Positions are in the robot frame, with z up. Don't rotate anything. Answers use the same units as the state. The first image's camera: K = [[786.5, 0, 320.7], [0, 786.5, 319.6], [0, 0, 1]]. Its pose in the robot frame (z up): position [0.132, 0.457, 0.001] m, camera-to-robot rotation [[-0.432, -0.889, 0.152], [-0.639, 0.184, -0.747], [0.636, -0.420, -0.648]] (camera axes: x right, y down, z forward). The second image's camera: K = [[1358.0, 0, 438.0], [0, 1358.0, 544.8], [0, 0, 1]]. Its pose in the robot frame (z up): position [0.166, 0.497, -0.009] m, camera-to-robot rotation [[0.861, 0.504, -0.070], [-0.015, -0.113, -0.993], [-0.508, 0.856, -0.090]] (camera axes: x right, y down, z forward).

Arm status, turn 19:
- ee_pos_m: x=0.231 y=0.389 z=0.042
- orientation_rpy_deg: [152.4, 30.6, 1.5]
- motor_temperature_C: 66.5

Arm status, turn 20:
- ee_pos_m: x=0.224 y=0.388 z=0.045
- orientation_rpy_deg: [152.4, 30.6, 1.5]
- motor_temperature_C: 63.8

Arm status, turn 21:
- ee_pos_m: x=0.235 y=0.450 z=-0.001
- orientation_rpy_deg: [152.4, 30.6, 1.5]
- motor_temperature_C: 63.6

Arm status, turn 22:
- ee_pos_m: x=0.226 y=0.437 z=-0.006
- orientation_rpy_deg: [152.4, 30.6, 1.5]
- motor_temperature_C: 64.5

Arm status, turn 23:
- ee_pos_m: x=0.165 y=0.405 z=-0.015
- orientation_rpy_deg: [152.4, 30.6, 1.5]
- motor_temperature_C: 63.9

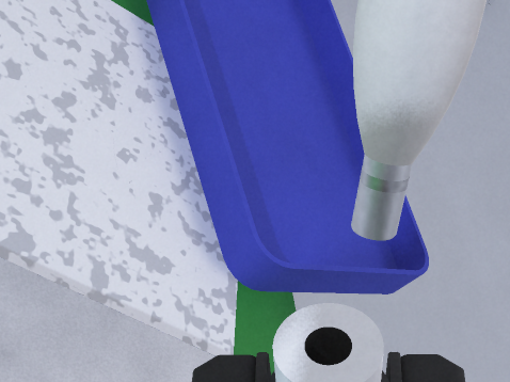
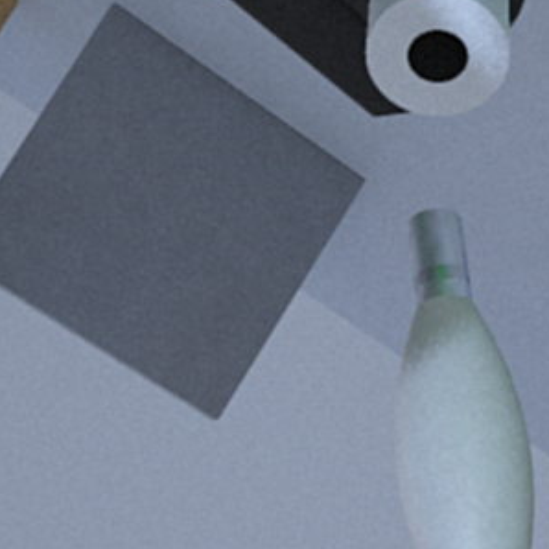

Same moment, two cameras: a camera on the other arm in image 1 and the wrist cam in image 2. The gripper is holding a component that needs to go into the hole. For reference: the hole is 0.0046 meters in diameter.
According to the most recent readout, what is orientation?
[152.4, 30.6, 1.5]

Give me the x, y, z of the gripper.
x=0.165 y=0.405 z=-0.015

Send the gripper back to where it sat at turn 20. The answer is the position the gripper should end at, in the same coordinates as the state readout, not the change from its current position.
x=0.224 y=0.388 z=0.045

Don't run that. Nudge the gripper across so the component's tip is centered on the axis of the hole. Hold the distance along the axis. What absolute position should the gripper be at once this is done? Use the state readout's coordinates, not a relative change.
x=0.164 y=0.410 z=-0.017
